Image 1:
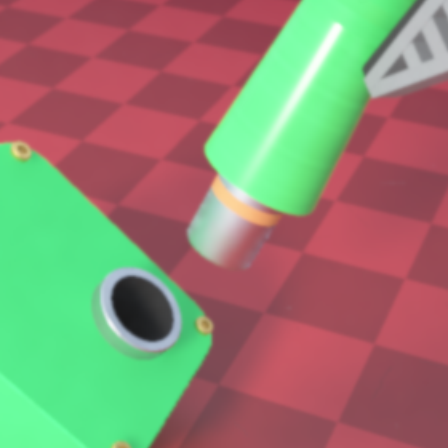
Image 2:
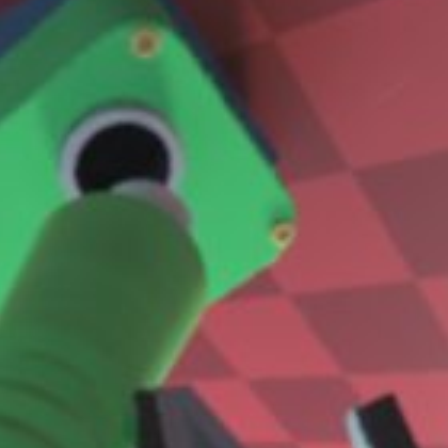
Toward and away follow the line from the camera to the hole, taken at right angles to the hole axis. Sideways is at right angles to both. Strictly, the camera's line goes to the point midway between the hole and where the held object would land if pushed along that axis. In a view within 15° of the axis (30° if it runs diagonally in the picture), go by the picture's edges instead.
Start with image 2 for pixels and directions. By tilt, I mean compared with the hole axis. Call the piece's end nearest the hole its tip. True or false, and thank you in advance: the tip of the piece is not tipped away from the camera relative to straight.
False
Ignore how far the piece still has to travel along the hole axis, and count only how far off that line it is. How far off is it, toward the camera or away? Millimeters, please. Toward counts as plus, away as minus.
+2.7 mm
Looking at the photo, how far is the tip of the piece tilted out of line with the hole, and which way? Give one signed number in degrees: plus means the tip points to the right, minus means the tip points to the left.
19.5°
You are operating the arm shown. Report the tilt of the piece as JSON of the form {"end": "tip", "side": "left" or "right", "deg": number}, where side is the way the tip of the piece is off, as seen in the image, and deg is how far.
{"end": "tip", "side": "right", "deg": 19.5}
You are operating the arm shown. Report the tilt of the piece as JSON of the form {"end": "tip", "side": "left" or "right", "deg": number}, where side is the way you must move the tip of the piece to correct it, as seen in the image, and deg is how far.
{"end": "tip", "side": "left", "deg": 19.5}
